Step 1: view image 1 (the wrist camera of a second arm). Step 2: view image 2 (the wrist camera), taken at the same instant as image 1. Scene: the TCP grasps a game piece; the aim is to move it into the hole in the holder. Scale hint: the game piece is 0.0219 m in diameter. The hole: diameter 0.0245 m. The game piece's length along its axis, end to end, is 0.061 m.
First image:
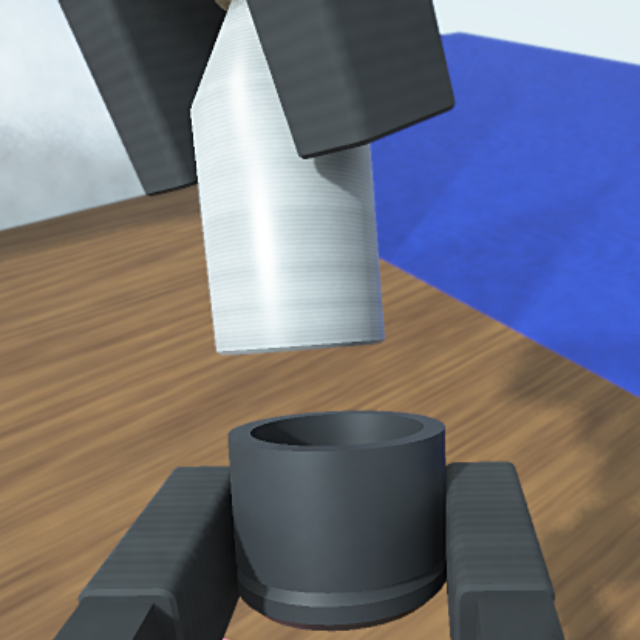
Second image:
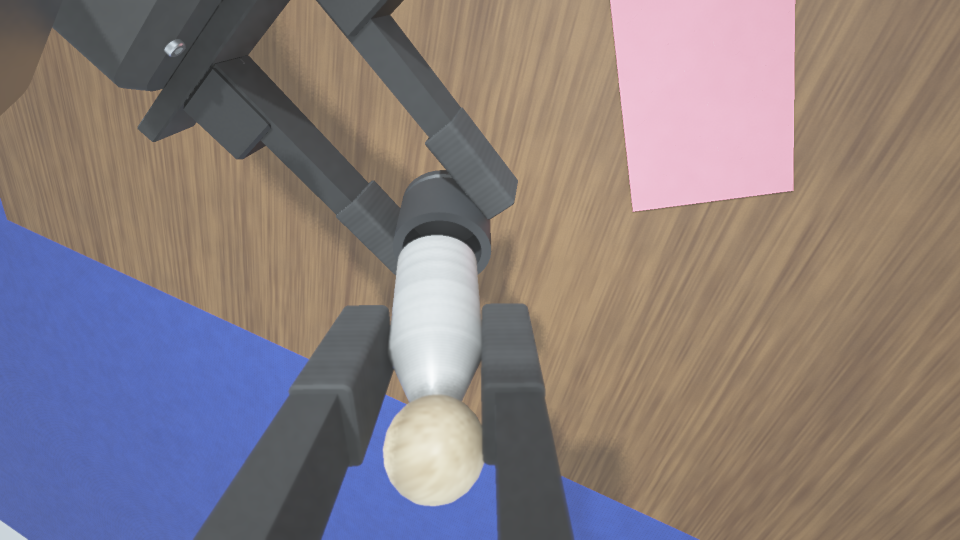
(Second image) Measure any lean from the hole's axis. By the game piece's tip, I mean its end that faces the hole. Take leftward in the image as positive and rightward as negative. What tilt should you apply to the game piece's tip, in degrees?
-4°

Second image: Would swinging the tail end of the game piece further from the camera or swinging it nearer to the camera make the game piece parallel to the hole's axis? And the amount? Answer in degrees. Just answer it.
1° further

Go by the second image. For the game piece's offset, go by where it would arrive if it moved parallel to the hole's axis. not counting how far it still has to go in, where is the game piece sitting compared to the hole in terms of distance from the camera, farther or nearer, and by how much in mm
nearer, 6 mm

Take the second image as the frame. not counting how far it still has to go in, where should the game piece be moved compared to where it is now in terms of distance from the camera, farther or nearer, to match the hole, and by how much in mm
farther, 6 mm
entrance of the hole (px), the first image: (338, 427)
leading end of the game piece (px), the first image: (302, 348)
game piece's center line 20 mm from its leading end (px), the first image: (288, 193)
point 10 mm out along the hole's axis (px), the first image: (335, 357)
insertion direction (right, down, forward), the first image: [0.02, 0.99, 0.16]
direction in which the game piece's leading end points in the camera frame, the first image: [0.07, 0.99, 0.12]
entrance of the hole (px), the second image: (442, 251)
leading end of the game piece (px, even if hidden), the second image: (437, 263)
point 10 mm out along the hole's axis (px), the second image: (440, 274)
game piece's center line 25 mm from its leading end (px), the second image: (436, 337)
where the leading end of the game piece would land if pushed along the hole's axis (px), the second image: (440, 236)
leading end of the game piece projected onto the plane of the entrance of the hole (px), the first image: (306, 434)

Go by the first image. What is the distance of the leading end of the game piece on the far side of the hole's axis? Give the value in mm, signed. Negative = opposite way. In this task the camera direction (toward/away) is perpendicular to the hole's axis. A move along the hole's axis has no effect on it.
-4

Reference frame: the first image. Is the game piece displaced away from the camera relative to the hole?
No

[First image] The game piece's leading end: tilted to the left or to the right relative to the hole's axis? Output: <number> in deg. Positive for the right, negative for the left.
3

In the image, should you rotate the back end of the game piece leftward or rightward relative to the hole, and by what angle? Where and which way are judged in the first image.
Rightward, 3°
